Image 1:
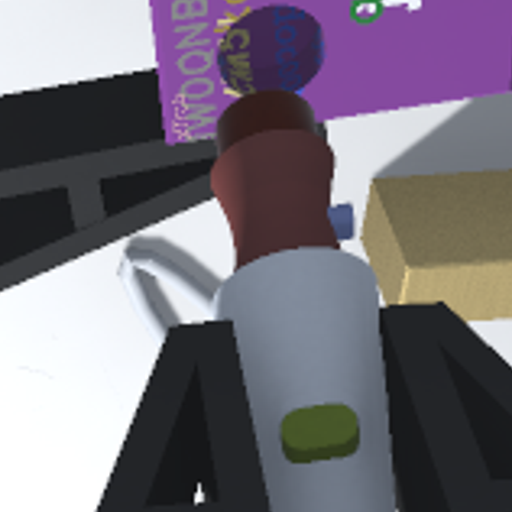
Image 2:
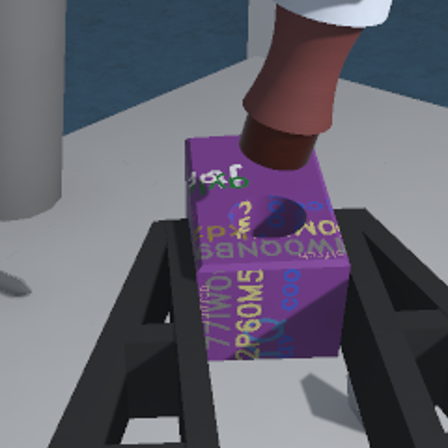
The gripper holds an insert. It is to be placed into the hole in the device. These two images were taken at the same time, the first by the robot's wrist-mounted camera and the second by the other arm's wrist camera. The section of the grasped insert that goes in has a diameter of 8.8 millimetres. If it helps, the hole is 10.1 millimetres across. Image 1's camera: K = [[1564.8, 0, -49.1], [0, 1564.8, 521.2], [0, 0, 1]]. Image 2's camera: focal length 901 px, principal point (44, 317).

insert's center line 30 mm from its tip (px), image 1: (312, 408)
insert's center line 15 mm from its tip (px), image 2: (312, 37)
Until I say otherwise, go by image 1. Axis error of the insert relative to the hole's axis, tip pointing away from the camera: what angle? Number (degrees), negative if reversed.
-14
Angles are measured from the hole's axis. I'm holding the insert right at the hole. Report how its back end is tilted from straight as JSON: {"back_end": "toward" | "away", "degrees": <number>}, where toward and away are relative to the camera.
{"back_end": "away", "degrees": 14}
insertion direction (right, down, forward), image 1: [0.03, -0.75, 0.66]
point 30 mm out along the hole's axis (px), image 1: (312, 257)
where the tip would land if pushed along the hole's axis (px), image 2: (268, 224)
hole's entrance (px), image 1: (271, 53)
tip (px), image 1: (263, 122)
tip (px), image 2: (273, 152)
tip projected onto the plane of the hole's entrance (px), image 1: (251, 56)
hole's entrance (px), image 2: (267, 216)
